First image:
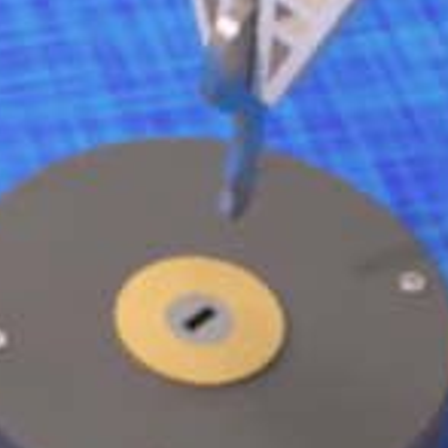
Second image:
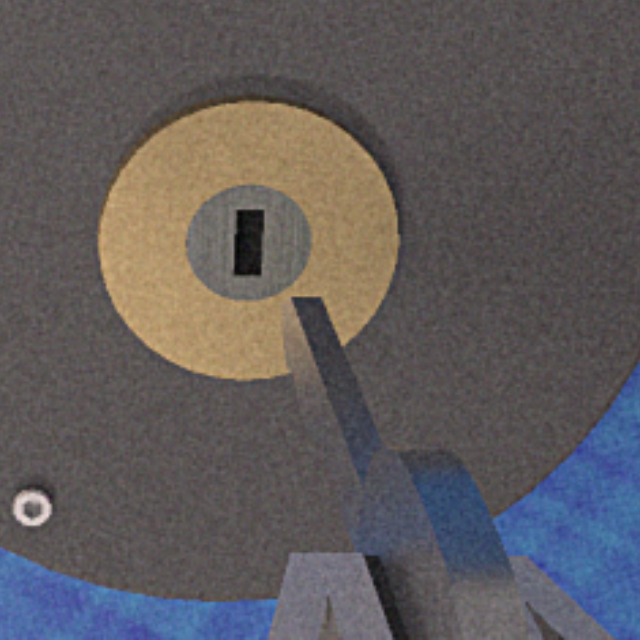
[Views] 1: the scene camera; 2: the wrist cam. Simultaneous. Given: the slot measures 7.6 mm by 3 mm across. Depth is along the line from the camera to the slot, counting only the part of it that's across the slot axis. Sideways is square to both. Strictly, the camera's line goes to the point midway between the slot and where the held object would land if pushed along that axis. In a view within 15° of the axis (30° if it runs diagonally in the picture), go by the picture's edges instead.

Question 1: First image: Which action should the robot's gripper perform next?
Shift the held key 2.7 mm to the left and 4.1 mm nearer to the camera. Then slide it straight in.
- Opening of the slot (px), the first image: x=199, y=319
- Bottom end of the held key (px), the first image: x=233, y=214
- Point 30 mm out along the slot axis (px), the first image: x=218, y=208
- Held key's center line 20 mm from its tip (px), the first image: x=244, y=138
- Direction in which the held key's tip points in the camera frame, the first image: [-0.02, 0.66, 0.75]
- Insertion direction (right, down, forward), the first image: [-0.04, 0.66, 0.75]
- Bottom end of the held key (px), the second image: x=297, y=316
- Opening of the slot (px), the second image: x=248, y=243
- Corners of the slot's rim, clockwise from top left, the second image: x=235, y=209, x=264, y=209, x=261, y=276, x=233, y=276
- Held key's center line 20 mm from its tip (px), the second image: x=347, y=451
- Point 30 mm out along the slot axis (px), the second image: x=308, y=399
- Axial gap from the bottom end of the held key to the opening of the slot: 24.8 mm
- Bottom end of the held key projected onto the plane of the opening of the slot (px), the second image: x=248, y=199
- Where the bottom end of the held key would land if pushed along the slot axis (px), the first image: x=216, y=305

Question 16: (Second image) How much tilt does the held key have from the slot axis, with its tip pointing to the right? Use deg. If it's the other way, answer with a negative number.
1

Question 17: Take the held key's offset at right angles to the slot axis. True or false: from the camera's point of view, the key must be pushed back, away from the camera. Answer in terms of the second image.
True

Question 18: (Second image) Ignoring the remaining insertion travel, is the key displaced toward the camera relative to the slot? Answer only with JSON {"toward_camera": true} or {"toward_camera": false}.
{"toward_camera": true}
